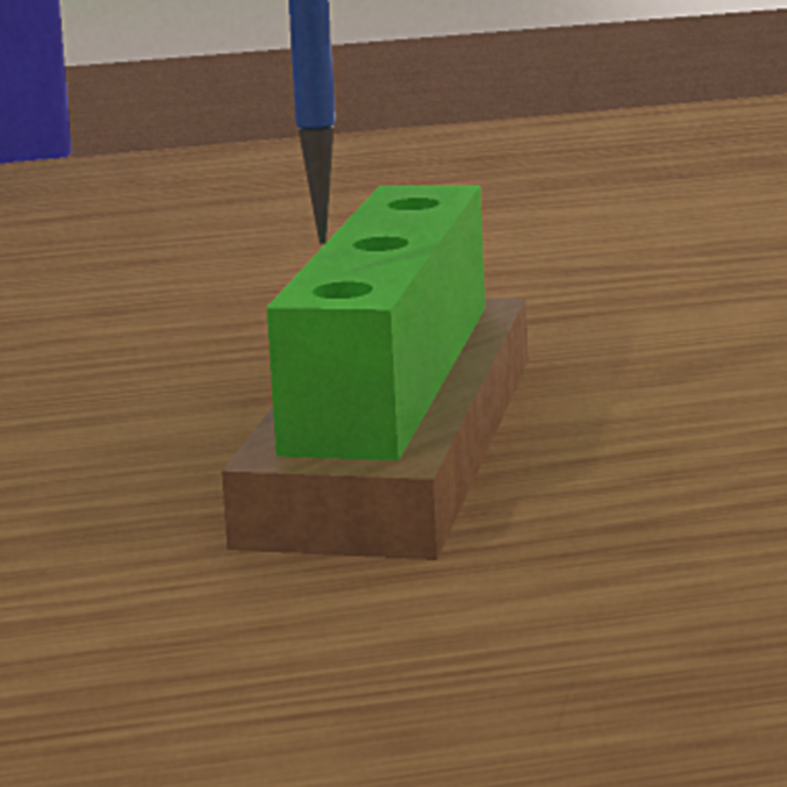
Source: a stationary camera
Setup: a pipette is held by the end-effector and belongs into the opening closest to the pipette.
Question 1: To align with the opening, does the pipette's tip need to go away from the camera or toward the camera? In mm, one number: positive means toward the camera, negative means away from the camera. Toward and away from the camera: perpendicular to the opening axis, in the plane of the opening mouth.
10.5
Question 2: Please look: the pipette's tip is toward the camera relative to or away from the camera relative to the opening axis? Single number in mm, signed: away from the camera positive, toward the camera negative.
10.5
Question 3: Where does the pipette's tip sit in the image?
[322, 243]
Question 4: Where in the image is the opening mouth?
[342, 290]
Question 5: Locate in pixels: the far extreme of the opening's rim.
[342, 281]
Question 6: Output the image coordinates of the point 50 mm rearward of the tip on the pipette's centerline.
[309, 18]
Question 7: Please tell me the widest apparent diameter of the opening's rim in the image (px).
61 px
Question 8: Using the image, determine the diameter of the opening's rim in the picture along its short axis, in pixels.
17 px
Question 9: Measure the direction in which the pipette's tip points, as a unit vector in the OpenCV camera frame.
[0.05, 0.98, 0.21]
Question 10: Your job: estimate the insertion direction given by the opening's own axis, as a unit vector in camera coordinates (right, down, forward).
[0.05, 0.98, 0.21]
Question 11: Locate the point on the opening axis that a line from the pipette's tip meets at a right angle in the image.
[340, 255]
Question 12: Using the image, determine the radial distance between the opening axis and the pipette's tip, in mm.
11.2 mm
